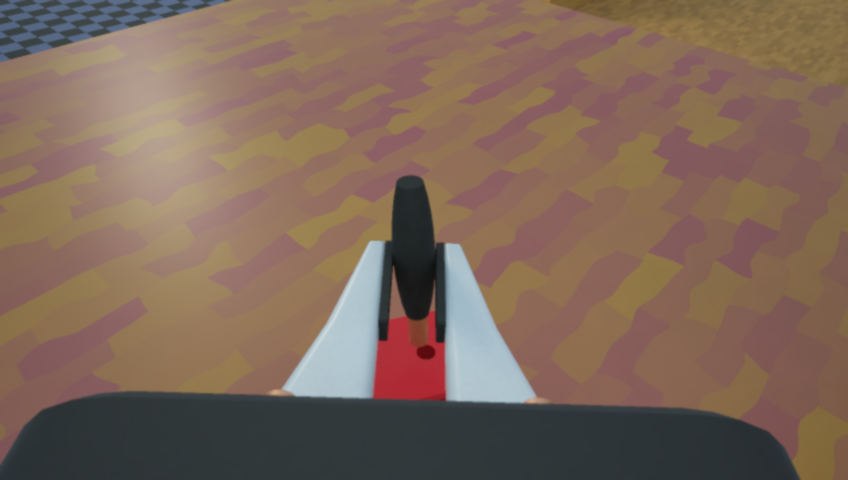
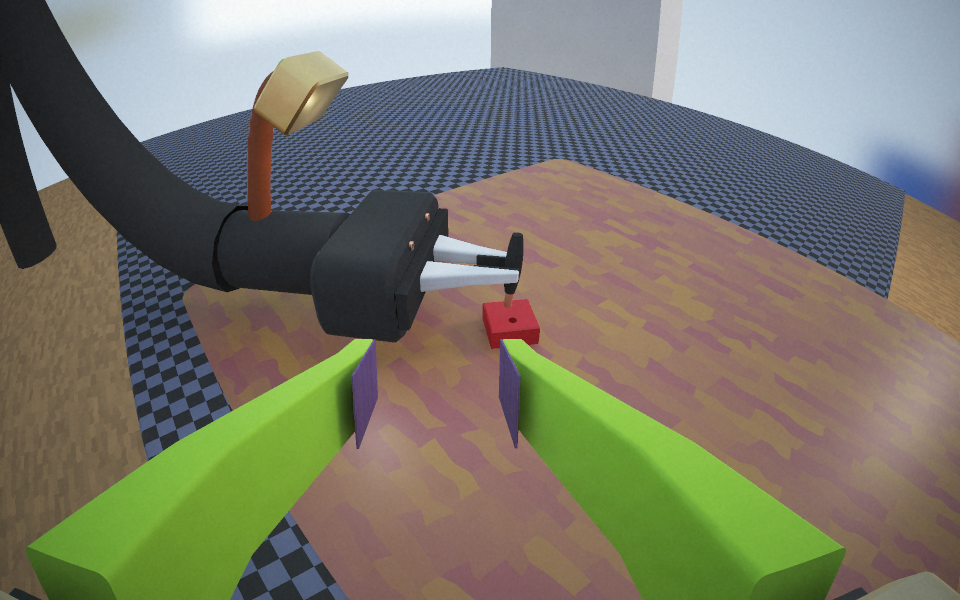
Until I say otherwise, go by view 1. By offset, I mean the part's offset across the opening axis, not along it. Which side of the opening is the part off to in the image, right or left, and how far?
Left, 1.9 mm
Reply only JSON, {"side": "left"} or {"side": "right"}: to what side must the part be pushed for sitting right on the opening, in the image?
{"side": "right"}
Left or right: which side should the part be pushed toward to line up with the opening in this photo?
right
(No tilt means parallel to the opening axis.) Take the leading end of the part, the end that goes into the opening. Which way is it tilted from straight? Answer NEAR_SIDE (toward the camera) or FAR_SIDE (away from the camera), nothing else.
NEAR_SIDE
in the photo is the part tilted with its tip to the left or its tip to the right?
right
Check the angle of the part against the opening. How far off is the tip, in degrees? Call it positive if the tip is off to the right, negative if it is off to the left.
+4°
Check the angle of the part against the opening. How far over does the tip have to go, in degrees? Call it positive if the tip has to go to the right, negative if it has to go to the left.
-4°
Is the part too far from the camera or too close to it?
Too close to the camera, by 3.5 mm.
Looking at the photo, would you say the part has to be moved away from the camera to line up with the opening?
Yes
